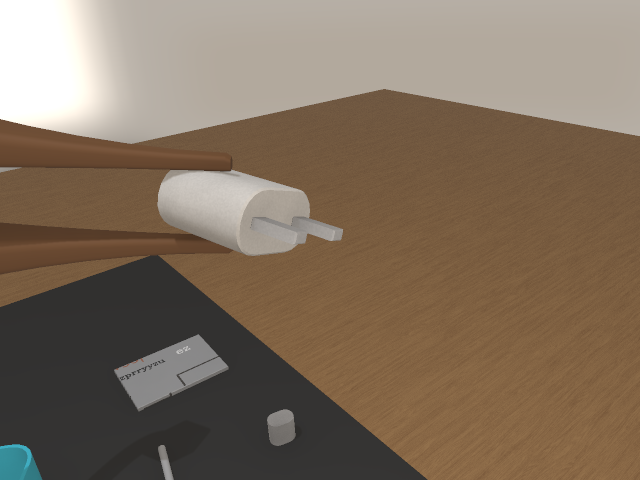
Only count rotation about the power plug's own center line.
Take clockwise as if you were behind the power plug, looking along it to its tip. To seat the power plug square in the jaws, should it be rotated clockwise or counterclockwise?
clockwise
